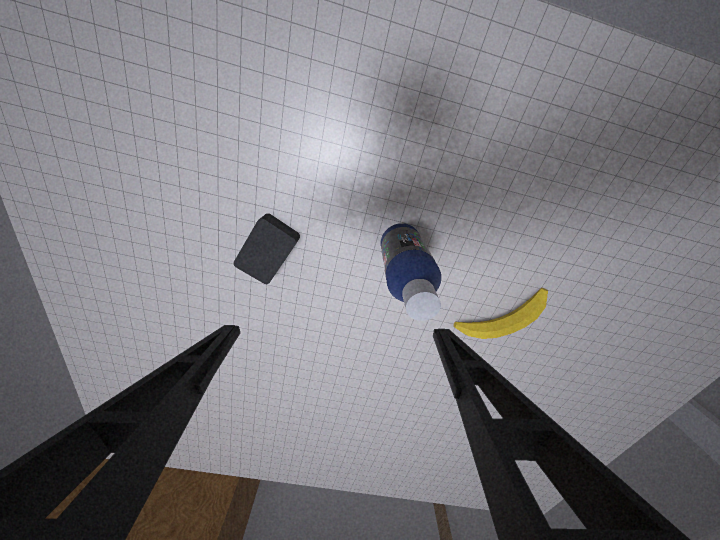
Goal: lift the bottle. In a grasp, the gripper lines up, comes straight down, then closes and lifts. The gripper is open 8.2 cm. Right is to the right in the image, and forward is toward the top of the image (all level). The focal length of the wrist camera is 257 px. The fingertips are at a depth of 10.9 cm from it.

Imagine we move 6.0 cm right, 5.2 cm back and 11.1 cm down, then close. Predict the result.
It's held firmly, and lifts cleanly.

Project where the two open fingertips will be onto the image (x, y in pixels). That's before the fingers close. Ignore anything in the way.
(371, 293) and (463, 295)

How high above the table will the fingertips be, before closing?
11.7 cm

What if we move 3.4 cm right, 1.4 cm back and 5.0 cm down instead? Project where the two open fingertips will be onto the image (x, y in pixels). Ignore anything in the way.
(333, 293) and (465, 295)

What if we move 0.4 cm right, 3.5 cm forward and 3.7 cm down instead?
(265, 223) and (431, 226)
